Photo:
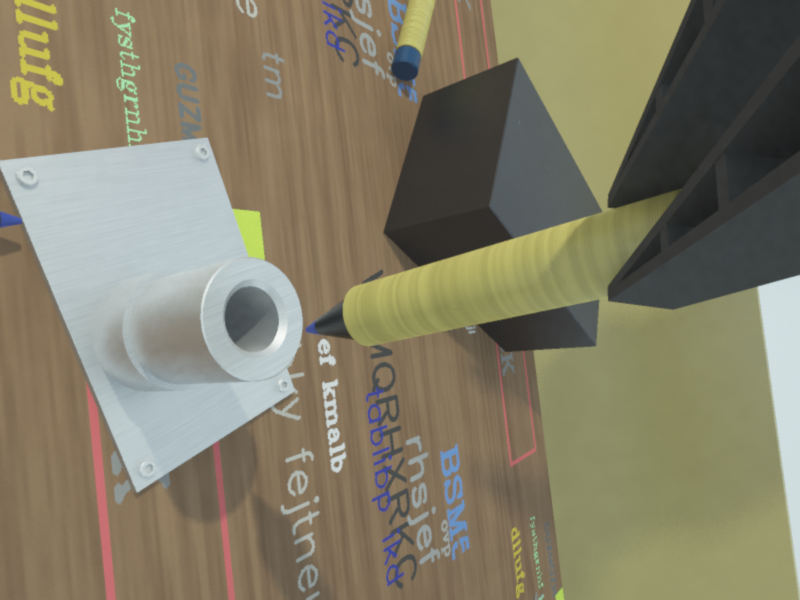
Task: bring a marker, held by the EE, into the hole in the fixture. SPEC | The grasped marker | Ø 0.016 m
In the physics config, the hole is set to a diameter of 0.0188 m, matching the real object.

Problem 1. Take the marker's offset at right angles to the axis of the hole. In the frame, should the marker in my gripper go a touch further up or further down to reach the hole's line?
up

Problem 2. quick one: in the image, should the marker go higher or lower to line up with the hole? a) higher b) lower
a

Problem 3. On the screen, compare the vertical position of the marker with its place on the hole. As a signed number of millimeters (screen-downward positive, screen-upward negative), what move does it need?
-5 mm

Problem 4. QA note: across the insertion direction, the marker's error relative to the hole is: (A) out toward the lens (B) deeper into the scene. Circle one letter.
B

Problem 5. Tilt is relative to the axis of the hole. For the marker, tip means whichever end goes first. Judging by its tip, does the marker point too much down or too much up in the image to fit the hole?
down
